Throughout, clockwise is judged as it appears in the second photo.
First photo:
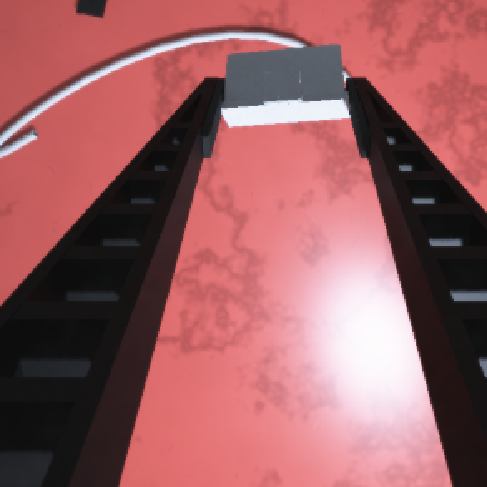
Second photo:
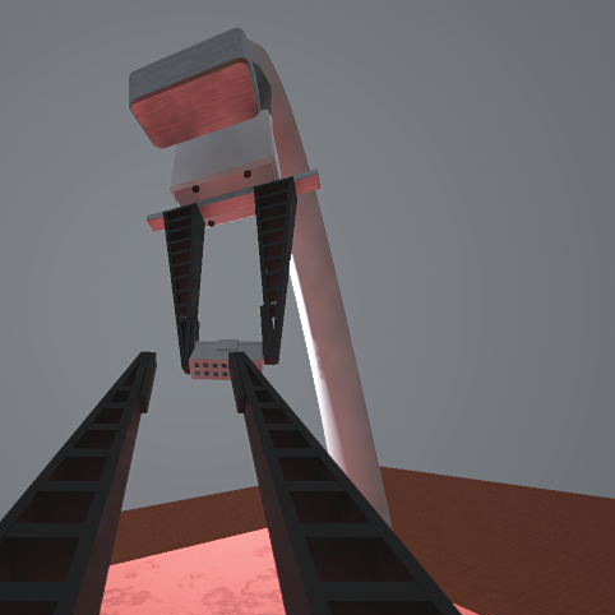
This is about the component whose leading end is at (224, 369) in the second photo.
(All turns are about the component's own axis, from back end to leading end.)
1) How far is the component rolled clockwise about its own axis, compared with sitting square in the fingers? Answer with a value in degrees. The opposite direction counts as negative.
9
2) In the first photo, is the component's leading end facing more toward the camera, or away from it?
Away
